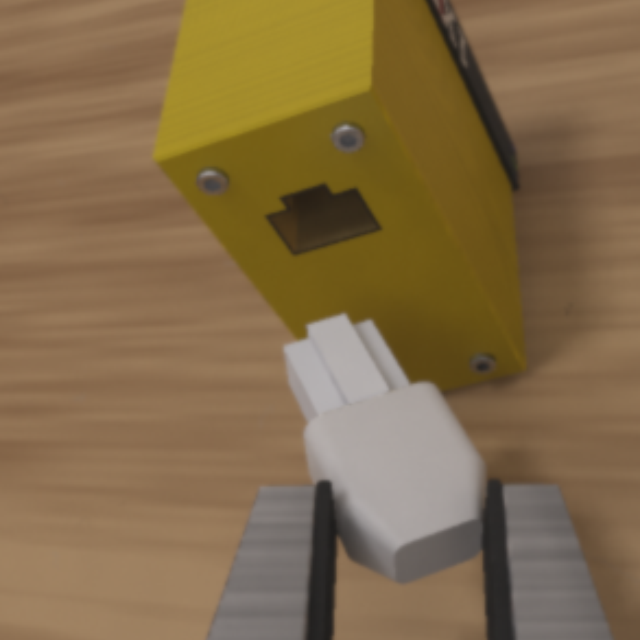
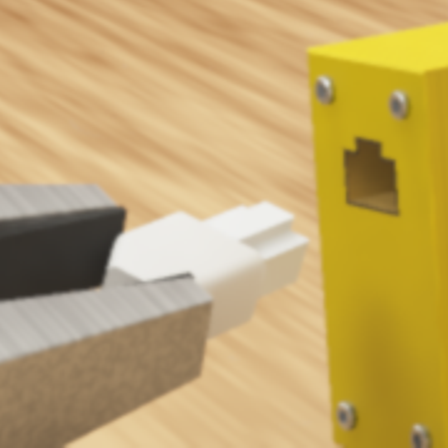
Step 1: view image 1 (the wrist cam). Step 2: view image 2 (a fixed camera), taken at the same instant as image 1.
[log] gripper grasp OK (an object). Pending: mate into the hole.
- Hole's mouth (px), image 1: [323, 222]
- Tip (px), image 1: [329, 351]
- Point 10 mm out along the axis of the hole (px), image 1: [320, 279]
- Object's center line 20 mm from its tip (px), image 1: [388, 458]
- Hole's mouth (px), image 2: [370, 182]
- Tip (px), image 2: [270, 243]
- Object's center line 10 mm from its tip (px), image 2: [232, 259]
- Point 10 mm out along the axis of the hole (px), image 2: [313, 194]
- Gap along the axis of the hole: 16.8 mm
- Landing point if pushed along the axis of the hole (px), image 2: [368, 221]
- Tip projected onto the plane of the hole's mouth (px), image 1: [334, 254]
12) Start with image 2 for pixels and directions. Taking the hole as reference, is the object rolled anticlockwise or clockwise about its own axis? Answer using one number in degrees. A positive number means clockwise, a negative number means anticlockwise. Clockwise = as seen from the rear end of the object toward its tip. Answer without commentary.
22
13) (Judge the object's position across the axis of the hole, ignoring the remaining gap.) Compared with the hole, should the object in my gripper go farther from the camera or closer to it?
It should go closer to the camera.
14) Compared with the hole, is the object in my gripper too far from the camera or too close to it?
It's too far from the camera.
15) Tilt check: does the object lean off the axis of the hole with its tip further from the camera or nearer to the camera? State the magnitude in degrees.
24 degrees further
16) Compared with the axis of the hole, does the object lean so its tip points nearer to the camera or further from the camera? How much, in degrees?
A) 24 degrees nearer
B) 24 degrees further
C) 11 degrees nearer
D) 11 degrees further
B
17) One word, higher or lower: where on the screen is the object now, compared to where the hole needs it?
lower
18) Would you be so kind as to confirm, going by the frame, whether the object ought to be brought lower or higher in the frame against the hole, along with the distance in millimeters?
Higher, 5.5 mm
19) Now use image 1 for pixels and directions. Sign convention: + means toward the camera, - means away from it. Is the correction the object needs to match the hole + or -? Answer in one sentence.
The correction is +.
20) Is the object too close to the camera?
No.
